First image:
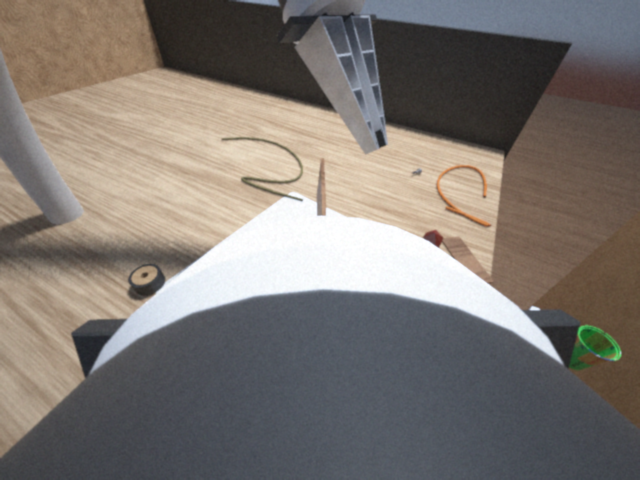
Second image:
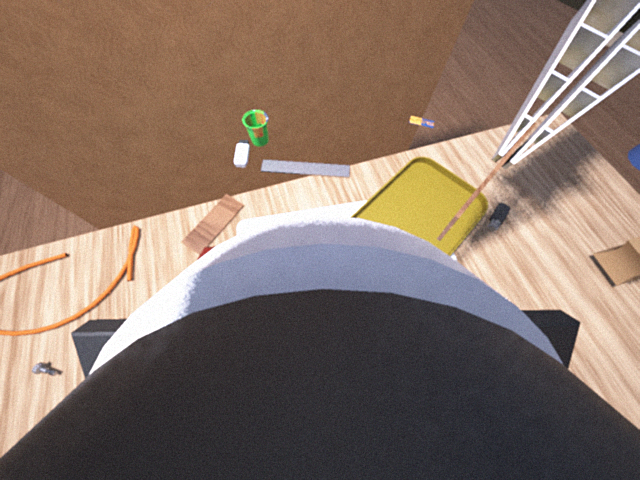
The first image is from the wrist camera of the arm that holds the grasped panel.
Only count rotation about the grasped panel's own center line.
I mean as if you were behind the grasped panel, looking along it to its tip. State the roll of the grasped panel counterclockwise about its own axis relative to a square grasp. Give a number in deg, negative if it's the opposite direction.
-7
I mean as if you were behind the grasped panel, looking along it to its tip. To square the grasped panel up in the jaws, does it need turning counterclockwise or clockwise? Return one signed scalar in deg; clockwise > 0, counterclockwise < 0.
-7
